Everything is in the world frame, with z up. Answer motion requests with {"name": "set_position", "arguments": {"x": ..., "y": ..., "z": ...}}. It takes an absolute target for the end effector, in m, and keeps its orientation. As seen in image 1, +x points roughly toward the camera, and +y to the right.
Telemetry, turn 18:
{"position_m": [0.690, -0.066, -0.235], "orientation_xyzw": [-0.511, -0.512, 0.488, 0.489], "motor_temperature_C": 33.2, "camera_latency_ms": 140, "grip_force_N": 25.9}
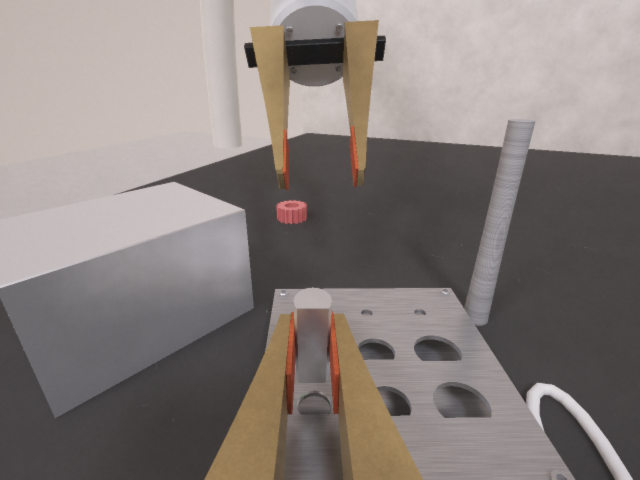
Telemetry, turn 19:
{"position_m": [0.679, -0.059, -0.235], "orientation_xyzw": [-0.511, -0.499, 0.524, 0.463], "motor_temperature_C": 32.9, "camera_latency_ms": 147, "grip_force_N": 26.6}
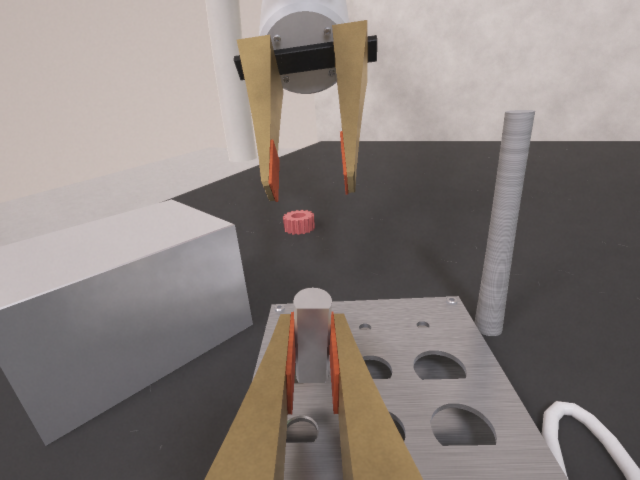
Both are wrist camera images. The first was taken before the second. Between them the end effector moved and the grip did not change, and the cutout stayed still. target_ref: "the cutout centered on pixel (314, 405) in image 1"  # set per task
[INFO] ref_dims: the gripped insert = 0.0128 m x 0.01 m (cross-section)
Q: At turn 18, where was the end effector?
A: [0.690, -0.066, -0.235]

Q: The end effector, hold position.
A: {"name": "set_position", "arguments": {"x": 0.679, "y": -0.059, "z": -0.235}}
